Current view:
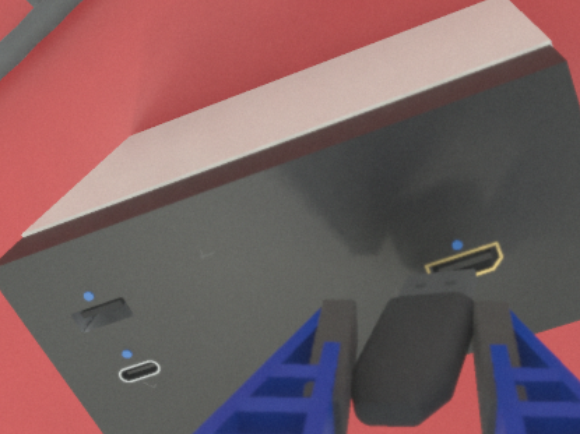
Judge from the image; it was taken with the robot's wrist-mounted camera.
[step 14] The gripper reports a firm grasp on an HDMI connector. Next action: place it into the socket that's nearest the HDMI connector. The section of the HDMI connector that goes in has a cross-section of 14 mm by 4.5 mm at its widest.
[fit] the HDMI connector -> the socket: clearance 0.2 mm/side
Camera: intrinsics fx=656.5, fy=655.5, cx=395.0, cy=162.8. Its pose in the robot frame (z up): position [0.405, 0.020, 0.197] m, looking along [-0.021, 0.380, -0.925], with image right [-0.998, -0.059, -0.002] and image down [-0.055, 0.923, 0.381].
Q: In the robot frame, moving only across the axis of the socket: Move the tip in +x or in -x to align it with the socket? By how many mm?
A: -x, 4.5 mm
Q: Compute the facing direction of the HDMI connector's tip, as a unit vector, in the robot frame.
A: [-0.31, -0.12, -0.94]
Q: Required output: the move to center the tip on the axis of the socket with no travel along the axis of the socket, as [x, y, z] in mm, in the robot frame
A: [-4.5, -0.6, 0.0]
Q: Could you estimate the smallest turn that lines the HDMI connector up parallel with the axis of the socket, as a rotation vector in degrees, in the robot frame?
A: [7, -18, 0]
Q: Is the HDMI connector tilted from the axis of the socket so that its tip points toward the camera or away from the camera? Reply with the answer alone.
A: toward
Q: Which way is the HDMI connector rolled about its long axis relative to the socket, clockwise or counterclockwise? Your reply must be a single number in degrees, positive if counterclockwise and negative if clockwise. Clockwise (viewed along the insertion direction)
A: -2
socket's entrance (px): (465, 265)
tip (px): (444, 280)
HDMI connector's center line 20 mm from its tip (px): (414, 350)
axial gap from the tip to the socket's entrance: 5.0 mm
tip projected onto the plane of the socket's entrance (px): (442, 267)
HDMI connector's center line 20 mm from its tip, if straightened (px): (452, 345)
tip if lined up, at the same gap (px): (468, 279)
